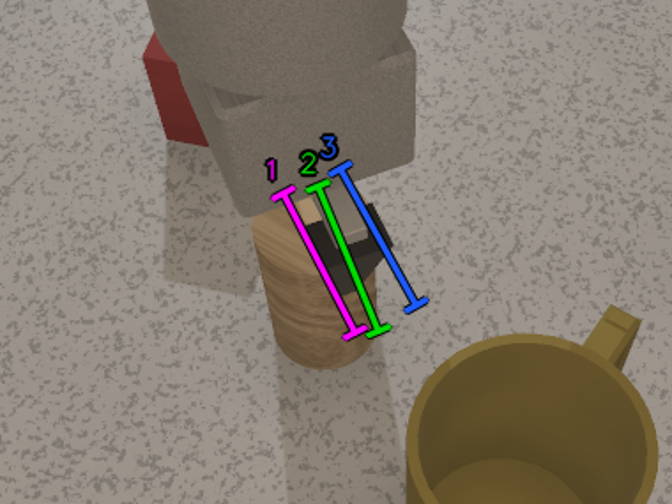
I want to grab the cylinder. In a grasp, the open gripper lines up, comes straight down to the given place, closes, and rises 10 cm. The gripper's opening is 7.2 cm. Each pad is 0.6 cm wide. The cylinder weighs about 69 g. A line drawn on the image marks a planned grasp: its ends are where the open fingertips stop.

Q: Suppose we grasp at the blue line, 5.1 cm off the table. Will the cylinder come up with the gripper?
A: No
